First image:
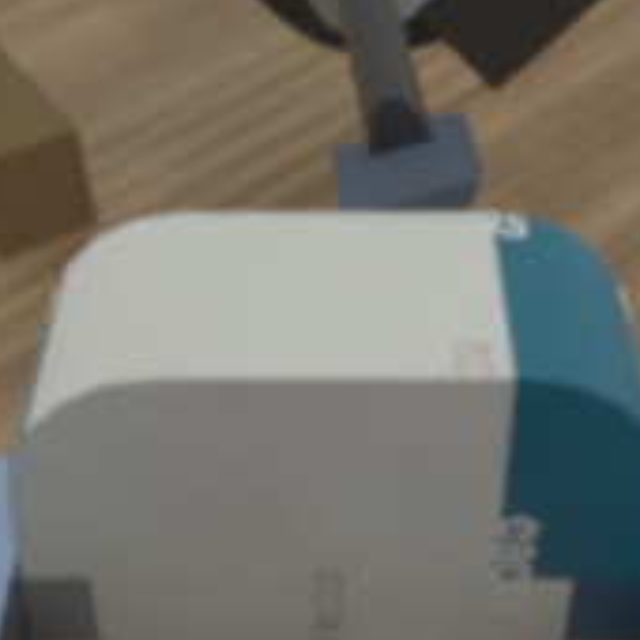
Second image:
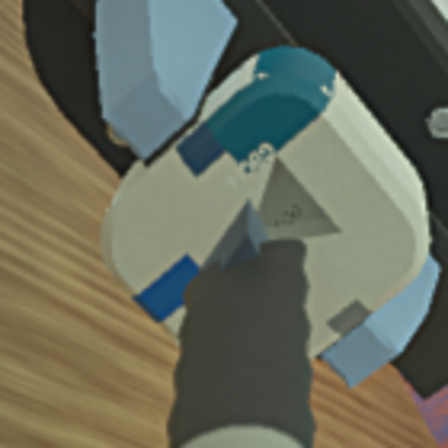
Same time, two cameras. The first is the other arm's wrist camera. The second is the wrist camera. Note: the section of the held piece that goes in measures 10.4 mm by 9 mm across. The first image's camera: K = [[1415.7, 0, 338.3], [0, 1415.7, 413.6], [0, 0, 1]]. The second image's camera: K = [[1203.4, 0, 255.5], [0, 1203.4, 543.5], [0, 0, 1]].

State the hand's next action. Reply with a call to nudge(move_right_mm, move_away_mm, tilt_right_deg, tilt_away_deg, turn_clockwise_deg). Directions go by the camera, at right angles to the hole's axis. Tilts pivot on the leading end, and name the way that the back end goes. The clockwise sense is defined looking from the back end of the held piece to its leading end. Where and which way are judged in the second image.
nudge(4.2, 1.8, -4, -3, -16)
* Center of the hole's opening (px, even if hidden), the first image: (365, 378)
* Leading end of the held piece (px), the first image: (423, 230)
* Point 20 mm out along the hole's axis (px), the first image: (361, 203)
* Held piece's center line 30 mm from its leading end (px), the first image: (377, 44)
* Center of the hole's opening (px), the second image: (287, 212)
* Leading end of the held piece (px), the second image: (245, 247)
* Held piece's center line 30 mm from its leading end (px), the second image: (239, 386)
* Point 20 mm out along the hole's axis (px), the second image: (279, 274)
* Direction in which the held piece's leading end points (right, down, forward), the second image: [0.01, -0.63, 0.78]
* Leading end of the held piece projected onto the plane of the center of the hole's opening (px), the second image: (257, 192)
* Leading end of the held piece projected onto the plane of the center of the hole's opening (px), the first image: (436, 394)
